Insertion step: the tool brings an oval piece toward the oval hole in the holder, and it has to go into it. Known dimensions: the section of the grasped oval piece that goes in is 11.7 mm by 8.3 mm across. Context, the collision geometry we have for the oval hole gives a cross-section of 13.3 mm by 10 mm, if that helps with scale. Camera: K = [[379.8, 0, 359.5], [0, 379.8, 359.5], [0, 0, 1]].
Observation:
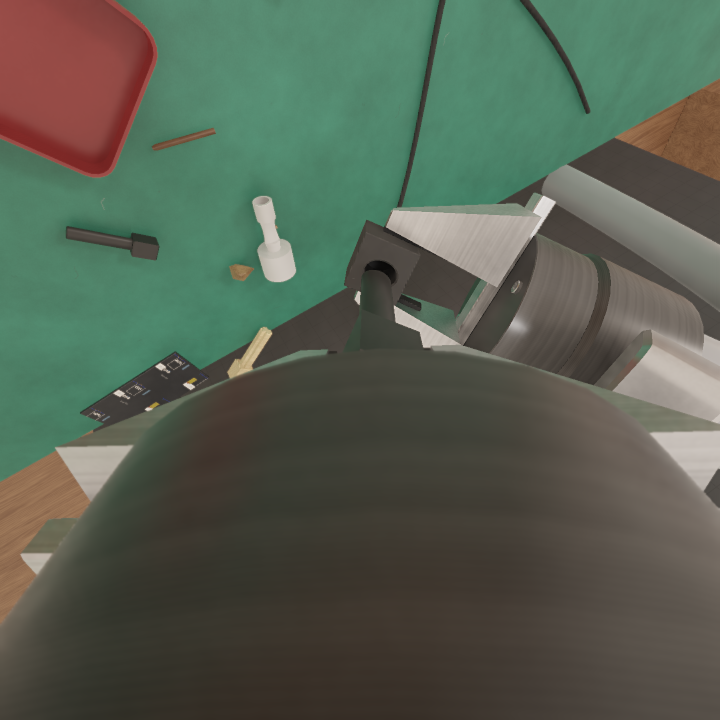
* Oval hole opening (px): (380, 274)
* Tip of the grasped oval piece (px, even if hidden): (376, 280)
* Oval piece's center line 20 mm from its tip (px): (376, 301)
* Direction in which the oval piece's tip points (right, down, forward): [0.02, -0.53, 0.85]
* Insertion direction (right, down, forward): [0.02, -0.53, 0.85]
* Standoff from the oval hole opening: 7.1 mm
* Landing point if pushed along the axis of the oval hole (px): (375, 274)
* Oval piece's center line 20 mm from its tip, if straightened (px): (376, 301)

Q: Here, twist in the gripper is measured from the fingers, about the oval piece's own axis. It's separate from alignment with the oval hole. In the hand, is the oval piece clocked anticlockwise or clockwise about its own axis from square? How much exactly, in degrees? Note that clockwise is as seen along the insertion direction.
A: Clockwise, 26°

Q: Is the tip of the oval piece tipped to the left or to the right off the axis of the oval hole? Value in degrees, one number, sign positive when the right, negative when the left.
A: 0

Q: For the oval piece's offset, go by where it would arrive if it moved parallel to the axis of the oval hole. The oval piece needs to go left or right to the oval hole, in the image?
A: Right
